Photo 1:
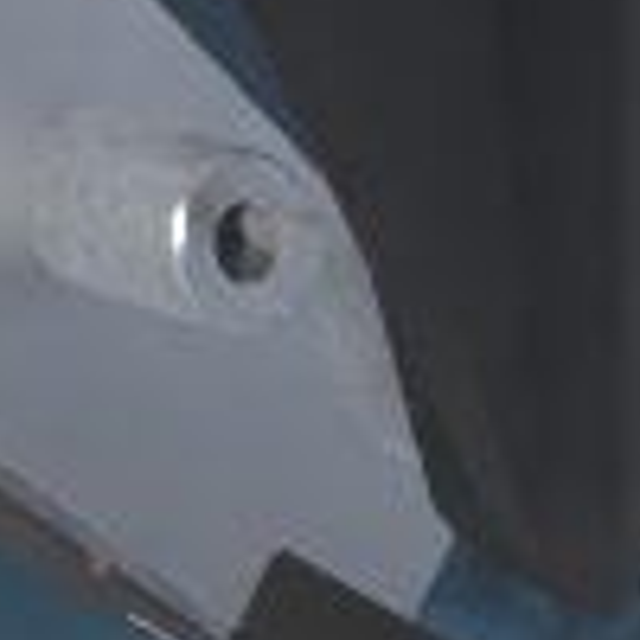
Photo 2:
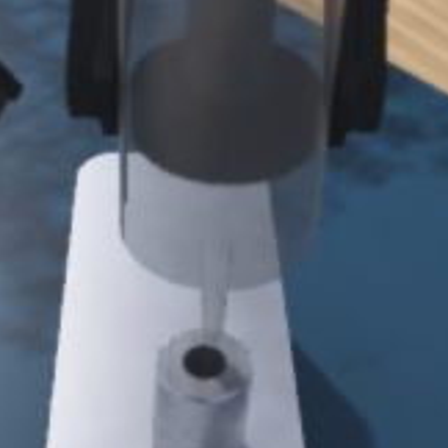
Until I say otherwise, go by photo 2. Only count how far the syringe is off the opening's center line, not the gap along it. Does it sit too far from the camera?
Yes.
